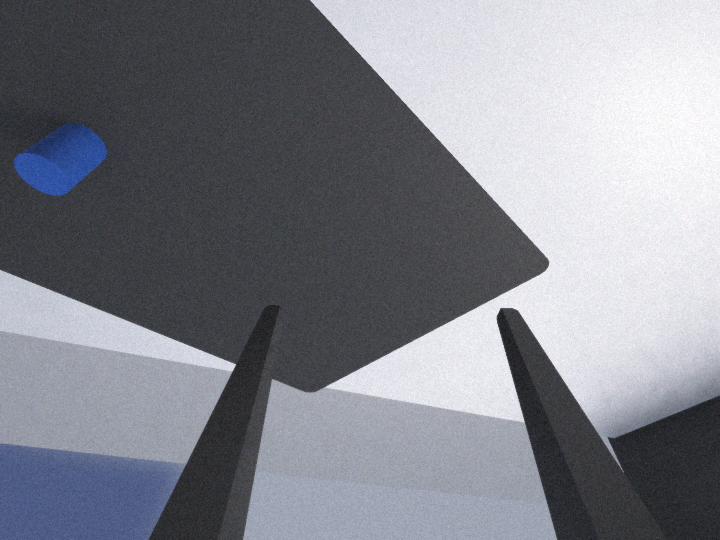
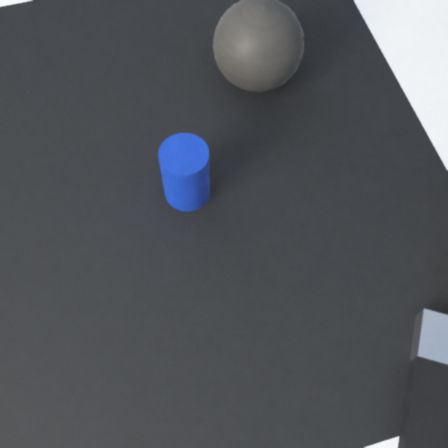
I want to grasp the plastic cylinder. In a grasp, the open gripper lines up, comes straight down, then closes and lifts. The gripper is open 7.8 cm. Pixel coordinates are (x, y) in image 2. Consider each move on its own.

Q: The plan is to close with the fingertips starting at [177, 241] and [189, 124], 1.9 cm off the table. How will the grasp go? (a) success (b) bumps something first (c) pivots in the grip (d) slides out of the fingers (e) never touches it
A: a

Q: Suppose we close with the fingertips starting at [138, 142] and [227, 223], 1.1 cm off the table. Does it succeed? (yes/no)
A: yes

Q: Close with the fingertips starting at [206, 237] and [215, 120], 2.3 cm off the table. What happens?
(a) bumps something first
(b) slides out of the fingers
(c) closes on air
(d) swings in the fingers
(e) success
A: b

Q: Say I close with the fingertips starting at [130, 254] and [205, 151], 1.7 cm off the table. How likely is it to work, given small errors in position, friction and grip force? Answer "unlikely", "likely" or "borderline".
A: likely

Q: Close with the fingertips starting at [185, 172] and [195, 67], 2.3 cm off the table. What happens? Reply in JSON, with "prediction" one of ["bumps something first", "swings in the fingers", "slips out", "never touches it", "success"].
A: {"prediction": "bumps something first"}

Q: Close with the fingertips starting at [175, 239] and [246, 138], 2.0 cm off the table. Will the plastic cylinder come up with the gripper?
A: No.

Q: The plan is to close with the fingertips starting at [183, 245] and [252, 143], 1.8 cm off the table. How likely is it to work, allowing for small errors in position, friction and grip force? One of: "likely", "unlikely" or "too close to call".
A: unlikely

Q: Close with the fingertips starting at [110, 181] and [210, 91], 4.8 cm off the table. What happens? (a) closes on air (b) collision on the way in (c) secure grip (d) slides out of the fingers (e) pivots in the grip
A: a
